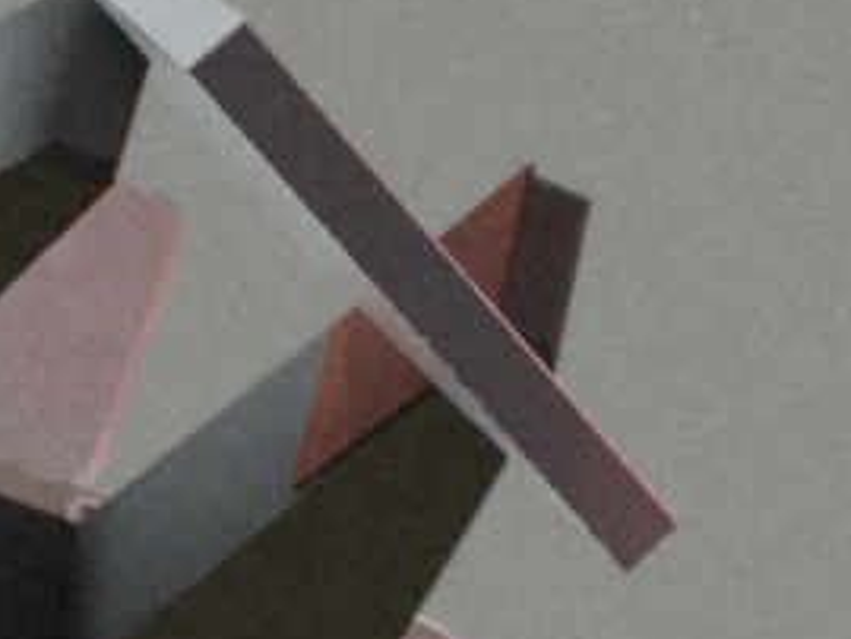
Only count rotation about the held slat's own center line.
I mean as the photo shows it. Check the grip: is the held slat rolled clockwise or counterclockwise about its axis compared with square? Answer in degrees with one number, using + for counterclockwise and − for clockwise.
-25
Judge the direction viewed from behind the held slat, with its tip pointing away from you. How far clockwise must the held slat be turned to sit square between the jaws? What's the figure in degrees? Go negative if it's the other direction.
25
